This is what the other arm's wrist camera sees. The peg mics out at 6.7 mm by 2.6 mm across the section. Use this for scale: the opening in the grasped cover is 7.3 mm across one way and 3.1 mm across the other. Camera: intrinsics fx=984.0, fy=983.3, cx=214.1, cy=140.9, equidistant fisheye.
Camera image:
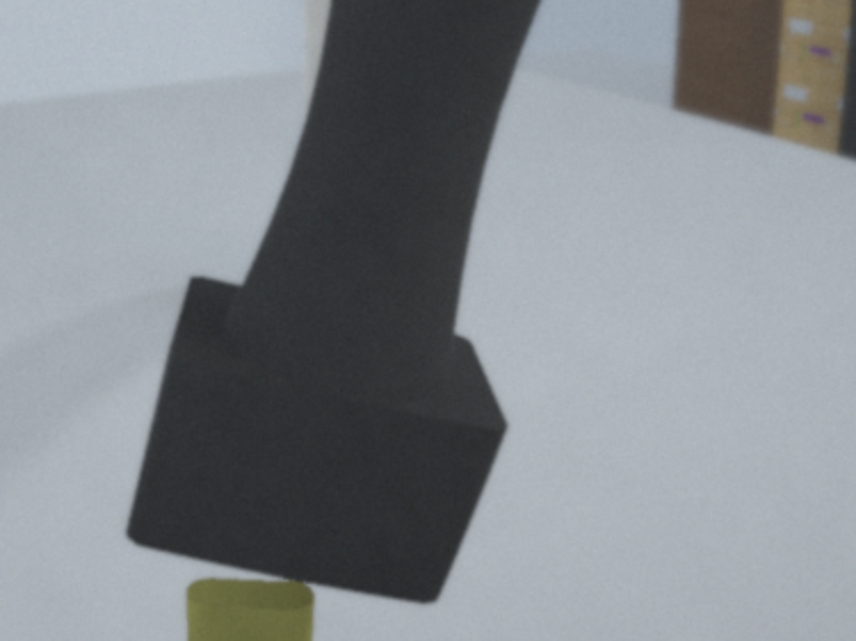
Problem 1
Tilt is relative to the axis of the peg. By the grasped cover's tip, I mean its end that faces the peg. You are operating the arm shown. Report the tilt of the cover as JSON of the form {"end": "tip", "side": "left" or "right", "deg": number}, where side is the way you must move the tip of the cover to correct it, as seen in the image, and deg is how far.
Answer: {"end": "tip", "side": "right", "deg": 14}
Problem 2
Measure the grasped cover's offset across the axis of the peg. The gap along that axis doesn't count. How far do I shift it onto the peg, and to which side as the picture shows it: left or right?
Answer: 1.7 mm to the left
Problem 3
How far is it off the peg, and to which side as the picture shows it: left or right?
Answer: 1.7 mm to the right
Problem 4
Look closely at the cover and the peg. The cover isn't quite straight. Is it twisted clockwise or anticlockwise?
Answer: anticlockwise
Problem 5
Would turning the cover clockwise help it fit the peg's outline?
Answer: Yes.
